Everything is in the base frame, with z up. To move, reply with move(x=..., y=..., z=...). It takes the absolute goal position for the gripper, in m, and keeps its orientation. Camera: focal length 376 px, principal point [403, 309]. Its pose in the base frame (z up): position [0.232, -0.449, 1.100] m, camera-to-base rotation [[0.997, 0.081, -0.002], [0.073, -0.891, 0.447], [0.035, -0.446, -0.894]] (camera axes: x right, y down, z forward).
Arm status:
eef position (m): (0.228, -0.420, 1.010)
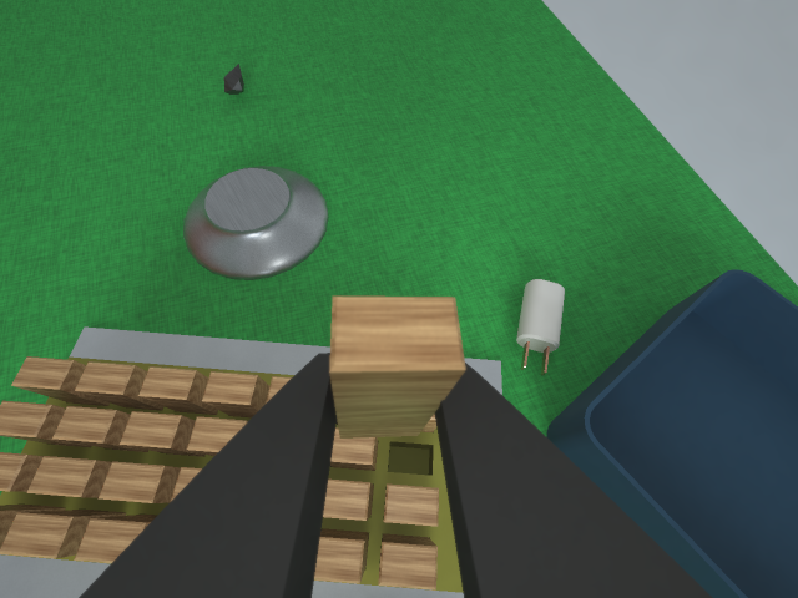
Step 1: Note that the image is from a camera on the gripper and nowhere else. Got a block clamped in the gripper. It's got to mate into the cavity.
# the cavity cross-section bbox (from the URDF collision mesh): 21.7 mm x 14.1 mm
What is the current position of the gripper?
(0.228, -0.420, 1.010)

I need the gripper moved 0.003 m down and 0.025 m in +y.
move(x=0.228, y=-0.395, z=1.007)
